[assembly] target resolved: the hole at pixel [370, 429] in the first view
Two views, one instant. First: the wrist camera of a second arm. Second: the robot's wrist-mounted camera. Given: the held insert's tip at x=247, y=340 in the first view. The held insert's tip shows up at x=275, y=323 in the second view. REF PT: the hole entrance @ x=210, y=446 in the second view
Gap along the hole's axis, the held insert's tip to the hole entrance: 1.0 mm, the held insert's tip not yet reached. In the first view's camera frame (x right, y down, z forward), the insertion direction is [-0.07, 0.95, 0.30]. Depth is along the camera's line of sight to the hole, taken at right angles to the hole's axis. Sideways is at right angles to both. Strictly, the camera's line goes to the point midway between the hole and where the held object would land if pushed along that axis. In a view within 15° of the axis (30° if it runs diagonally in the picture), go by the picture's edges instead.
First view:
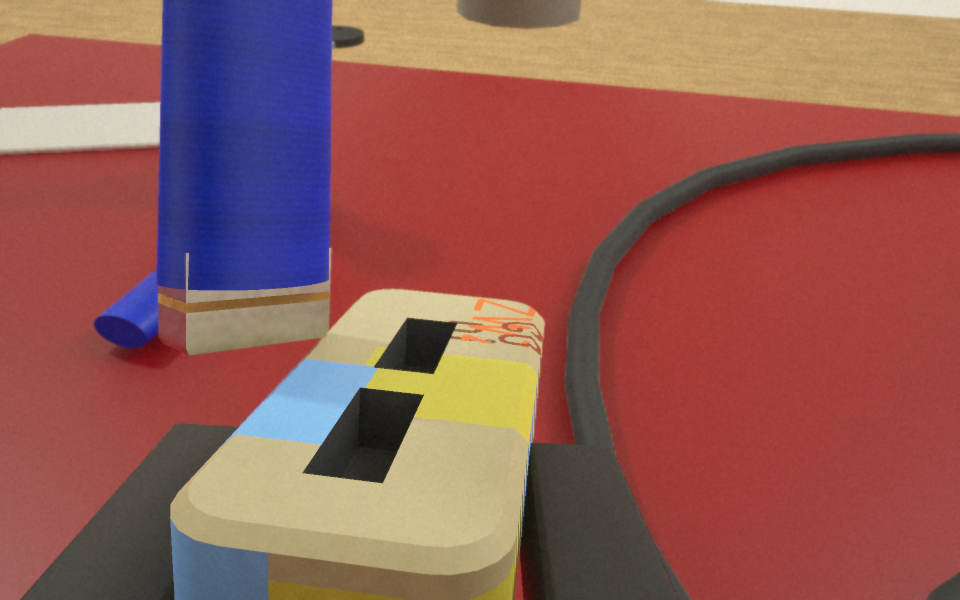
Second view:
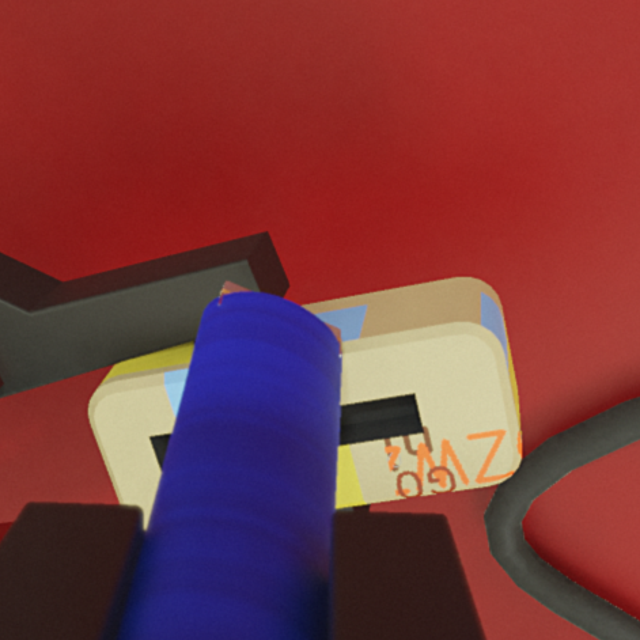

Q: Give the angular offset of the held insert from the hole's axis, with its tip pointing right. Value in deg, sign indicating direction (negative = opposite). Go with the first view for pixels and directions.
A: -1

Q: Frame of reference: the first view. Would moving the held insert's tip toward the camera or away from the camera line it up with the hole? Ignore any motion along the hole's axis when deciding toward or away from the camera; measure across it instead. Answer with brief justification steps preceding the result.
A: The first view: tip at x=247, y=340, hole at x=370, y=429
The second view: tip at x=275, y=323, hole at x=210, y=446
Let g be the gap along the axis, d the offset away from the first view's camera, and s the offset to the right in the first view
s ≈ -9.8 mm
In the first view it looks 7.9 mm out along the axis: 0.89 g + 0.45 d + 0.04 s = 7.9
In the second view it looks -15.7 mm out along the axis: 0.53 g - 0.71 d + 0.46 s = -15.7
Solving: g = 1.0 mm, d = 16.5 mm
Final answer: toward

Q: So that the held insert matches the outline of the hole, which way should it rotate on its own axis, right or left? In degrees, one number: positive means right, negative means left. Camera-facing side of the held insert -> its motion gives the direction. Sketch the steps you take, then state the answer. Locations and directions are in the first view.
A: Across its tip, its midline runs from x=175, y=349 to x=309, y=332
Matched to the hole, that would run from x=214, y=357 to x=274, y=325
So it's rolled about 38° left
Final answer: 38

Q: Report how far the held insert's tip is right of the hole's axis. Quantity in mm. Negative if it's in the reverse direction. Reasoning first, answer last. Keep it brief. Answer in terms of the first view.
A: Tip at x=247, y=340, hole at x=370, y=429
Gap along the axis ≈ 1.0 mm
Pushed straight in, it lands at x=247, y=350
Its miss has a component of 121.4 px left
Scale that way ≈ 12.41 px/mm
Offset = 121.4 / 12.41 = 9.8 mm
Final answer: -9.8

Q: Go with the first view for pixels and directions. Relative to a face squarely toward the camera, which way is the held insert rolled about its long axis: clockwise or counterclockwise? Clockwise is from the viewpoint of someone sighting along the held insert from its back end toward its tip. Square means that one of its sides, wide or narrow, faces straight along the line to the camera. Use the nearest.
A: counterclockwise

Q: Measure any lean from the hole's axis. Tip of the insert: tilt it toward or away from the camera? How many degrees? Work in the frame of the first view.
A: Away, 7°

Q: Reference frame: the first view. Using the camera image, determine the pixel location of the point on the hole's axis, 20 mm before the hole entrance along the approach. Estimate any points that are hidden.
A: x=378, y=158

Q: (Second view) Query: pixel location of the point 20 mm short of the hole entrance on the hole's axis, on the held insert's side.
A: x=167, y=539

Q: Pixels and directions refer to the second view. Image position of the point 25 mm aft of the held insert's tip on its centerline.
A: x=261, y=415

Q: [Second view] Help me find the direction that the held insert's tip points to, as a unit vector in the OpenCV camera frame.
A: [-0.03, -0.38, 0.93]

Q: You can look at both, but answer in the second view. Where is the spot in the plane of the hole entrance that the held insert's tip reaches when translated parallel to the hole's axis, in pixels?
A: x=276, y=319

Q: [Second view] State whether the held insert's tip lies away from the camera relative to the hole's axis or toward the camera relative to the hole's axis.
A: toward

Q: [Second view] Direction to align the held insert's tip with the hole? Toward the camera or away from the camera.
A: away
